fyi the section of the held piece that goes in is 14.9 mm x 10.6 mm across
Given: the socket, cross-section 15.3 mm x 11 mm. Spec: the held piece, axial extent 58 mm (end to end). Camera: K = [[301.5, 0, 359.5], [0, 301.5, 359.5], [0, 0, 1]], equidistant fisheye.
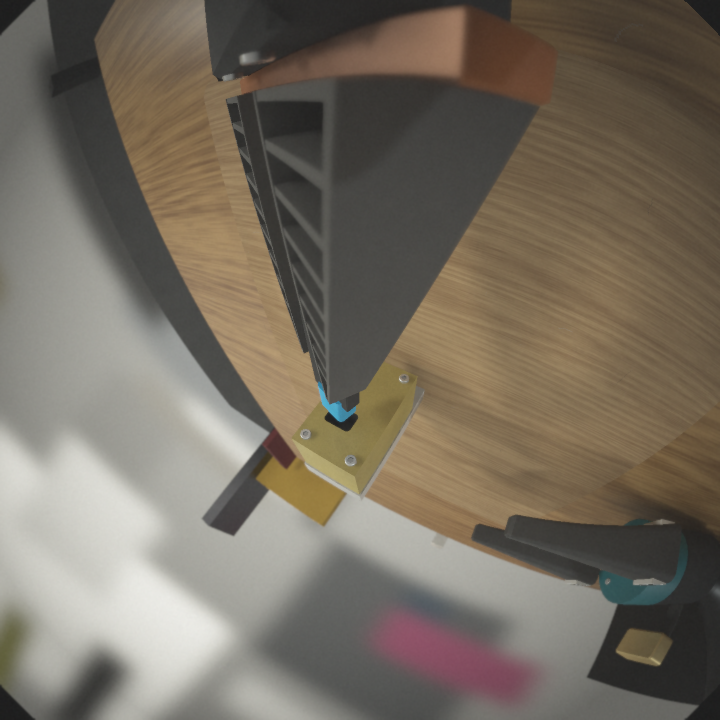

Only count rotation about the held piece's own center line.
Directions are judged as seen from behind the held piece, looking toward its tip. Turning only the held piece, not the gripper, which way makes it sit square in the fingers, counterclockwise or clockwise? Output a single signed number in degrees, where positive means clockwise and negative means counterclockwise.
16
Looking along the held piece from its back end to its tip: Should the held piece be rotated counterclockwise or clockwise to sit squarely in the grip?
clockwise
